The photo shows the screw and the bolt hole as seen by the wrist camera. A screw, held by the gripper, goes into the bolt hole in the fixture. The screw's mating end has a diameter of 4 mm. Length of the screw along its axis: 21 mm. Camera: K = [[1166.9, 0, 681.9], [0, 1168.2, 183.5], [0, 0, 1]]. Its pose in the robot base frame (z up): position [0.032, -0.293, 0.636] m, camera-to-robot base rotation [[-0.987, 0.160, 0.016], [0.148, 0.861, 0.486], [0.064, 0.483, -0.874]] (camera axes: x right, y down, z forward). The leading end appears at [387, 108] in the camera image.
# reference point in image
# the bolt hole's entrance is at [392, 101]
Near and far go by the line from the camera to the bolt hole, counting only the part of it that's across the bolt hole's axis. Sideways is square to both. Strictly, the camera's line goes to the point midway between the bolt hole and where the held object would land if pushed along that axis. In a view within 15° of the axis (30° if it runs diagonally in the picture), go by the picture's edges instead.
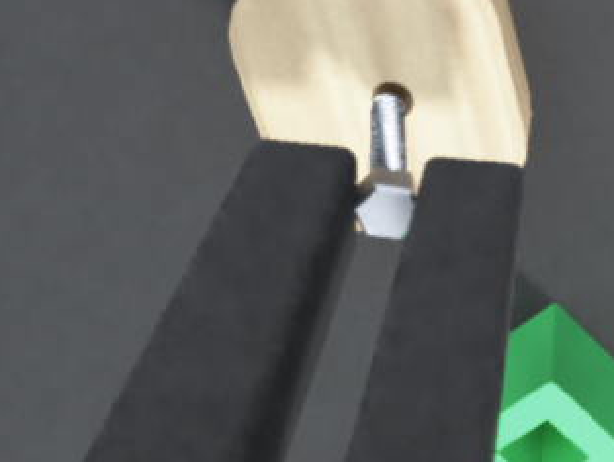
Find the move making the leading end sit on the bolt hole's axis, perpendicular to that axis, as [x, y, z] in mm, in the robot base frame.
[0.3, 0.9, 0.0]
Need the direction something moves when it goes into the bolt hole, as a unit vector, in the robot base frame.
[0.00, 0.00, -1.00]
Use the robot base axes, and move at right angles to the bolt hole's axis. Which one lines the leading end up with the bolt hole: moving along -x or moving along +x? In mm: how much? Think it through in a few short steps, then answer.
Move right ≈ 0.2 mm, along [-0.84, 0.54, 0.00]
Move to the far side ≈ 0.9 mm, along [0.54, 0.84, 0.00]
x: 0.2 × -0.84 + 0.9 × 0.54 = 0.3 mm
Answer: +x, 0.3 mm
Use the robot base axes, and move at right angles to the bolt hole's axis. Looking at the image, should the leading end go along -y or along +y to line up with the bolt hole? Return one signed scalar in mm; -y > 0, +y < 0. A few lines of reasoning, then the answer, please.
Move right ≈ 0.2 mm, along [-0.84, 0.54, 0.00]
Move to the far side ≈ 0.9 mm, along [0.54, 0.84, 0.00]
y: 0.2 × 0.54 + 0.9 × 0.84 = 0.9 mm
Answer: -0.9
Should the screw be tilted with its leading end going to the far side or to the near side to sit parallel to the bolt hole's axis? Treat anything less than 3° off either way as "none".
none
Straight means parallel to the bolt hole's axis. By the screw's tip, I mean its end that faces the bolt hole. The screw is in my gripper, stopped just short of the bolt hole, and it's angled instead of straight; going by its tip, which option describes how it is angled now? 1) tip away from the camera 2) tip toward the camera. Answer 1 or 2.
2
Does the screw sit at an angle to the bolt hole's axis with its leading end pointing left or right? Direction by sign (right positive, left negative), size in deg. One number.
-10
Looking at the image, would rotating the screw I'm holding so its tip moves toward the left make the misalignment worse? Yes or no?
Yes
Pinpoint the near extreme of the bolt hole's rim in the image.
[398, 83]
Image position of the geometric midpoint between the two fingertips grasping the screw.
[390, 204]
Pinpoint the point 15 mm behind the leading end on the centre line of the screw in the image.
[387, 181]
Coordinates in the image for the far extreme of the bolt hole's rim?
[385, 118]
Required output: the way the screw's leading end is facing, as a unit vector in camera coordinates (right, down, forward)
[-0.21, -0.56, 0.80]
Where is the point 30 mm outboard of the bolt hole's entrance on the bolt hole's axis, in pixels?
[343, 233]
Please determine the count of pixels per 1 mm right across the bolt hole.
8.8
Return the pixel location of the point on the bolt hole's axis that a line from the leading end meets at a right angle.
[386, 116]
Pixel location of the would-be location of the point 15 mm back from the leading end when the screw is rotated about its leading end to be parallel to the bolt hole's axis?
[364, 170]
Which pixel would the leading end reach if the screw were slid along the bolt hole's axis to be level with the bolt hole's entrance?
[392, 94]
